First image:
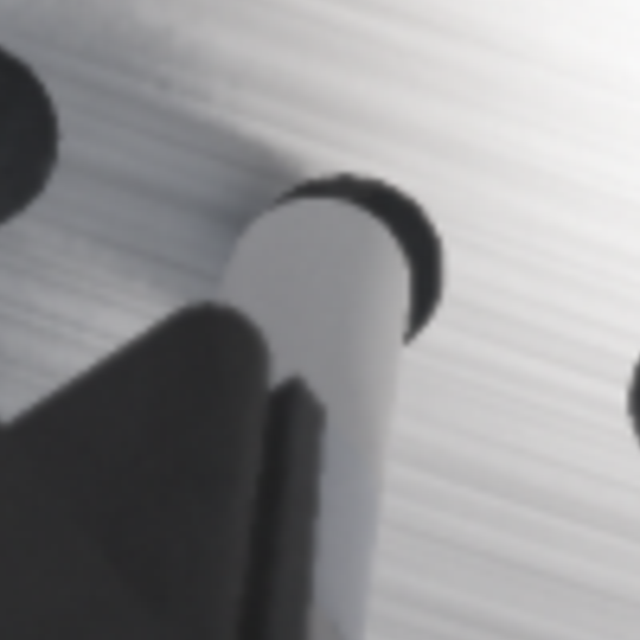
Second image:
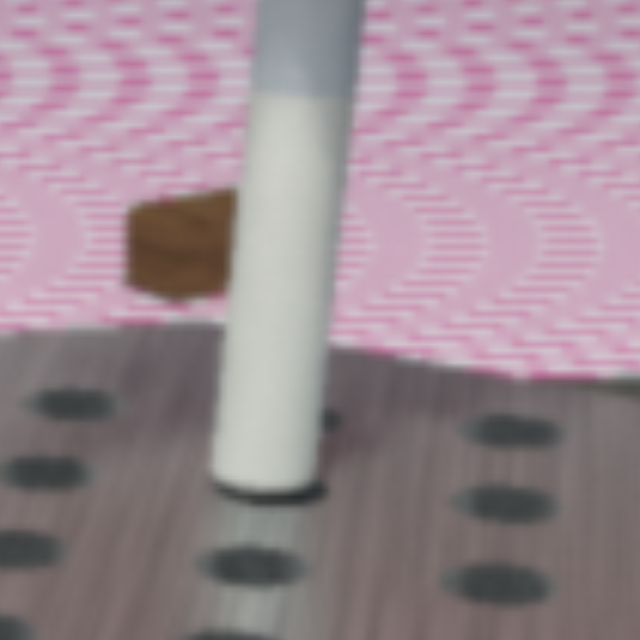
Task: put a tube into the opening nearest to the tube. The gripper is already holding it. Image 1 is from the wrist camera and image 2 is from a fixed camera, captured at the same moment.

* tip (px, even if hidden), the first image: (318, 283)
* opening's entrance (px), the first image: (346, 269)
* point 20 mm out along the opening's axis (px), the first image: (340, 362)
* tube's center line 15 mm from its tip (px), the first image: (303, 340)
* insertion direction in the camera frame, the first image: [-0.04, -0.25, 0.97]
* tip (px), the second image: (261, 479)
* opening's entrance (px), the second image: (272, 488)
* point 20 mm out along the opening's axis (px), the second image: (282, 335)
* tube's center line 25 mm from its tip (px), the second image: (282, 286)
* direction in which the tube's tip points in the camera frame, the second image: [-0.03, 0.93, 0.36]
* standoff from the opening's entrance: 1 mm
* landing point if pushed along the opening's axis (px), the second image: (261, 483)
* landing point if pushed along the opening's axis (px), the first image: (319, 281)
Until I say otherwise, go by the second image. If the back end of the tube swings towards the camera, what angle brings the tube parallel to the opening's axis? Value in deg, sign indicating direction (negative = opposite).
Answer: 3
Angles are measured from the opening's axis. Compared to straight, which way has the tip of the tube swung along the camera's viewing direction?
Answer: Toward the camera
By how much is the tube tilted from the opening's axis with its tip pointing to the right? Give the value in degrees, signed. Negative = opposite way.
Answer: -2
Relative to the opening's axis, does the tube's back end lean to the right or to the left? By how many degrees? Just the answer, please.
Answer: right, 2°
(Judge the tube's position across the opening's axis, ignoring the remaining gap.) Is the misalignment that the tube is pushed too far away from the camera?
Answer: Yes
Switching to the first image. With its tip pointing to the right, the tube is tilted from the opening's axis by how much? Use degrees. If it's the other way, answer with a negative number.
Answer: 2
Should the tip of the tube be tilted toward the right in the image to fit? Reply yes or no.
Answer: no
